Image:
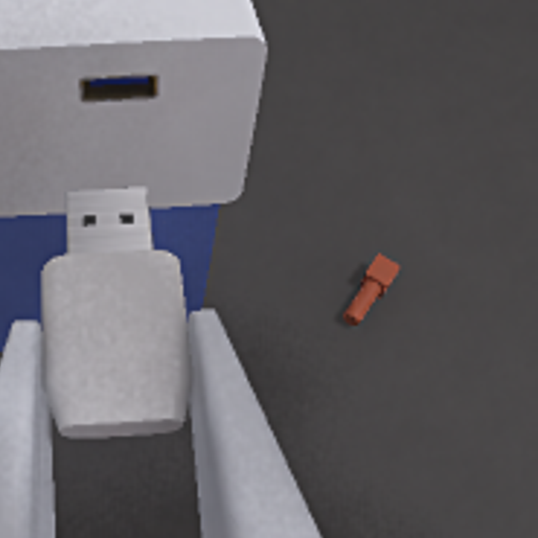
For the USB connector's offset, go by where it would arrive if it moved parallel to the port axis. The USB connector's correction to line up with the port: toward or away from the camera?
Toward
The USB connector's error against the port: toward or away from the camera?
Away
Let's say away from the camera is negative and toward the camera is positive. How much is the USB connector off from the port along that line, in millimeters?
-3 mm
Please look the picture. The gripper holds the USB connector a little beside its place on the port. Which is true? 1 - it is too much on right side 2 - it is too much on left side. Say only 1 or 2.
2
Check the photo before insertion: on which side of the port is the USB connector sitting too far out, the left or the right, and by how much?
The left, 3 mm
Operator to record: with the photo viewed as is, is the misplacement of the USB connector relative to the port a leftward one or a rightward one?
Leftward
